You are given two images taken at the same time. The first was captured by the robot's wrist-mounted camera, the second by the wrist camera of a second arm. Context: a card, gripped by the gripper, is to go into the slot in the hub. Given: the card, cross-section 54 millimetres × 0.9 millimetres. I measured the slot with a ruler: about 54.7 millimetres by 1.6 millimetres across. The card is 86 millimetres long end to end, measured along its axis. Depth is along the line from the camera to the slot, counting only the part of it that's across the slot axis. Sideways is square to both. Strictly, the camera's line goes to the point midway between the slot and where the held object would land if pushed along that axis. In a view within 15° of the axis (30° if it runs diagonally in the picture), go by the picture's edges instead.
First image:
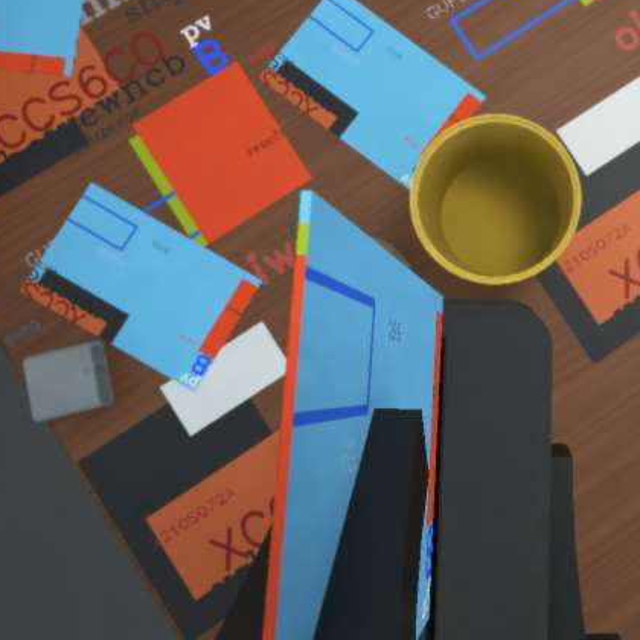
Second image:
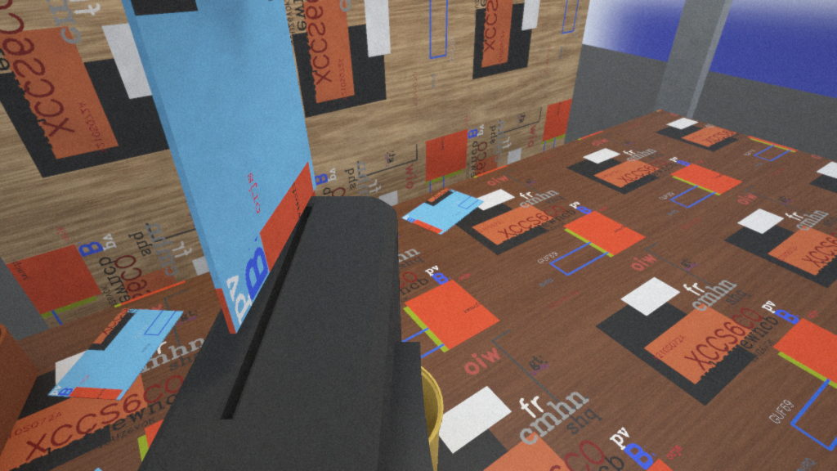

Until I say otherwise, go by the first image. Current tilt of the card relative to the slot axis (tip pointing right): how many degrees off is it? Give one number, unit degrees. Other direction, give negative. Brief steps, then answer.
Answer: Tip at (433,450)
50 mm back along its center line: (375,483)
If it were straight, that would be at (395,536)
The difference has a component of 22.5 px left
At about 8.68 px/mm, that's 22.5 / 8.68 = 2.6 mm
Its tail end leans asin(2.6 / 50) = 3° that way, so its tip points right
So: 3
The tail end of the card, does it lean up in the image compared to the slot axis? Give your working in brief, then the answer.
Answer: Tip at (433,450)
50 mm back along its center line: (375,483)
If it were straight, that would be at (395,536)
The difference has a component of 52.1 px up in the image
At about 8.87 px/mm, that's 52.1 / 8.87 = 5.9 mm
Its tail end leans asin(5.9 / 50) = 7° that way, so its tip points down in the image
So: yes
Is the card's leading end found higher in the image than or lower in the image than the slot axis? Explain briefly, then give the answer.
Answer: Tip at (433,450), slot at (434,492)
Gap along the axis ≈ 3.4 mm
Pushed straight in, it lands at (435,446)
Its miss has a component of 45.9 px up in the image
Scale that way ≈ 5.75 px/mm
Offset = 45.9 / 5.75 = 8.0 mm
So: higher
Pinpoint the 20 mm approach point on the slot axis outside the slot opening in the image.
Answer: (423,525)
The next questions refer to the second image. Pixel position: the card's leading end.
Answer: (285,241)
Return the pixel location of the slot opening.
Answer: (278,281)
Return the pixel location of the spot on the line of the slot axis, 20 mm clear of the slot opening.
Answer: (255,186)
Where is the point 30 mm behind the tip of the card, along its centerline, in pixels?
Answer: (249,80)
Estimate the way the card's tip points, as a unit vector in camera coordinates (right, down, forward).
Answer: [0.05, 0.88, 0.47]
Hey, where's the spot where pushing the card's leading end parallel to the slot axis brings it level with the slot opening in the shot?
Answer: (288,254)
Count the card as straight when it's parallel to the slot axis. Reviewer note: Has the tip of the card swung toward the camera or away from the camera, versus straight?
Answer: The tip has swung 7° toward the camera.
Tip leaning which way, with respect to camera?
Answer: Toward the camera.
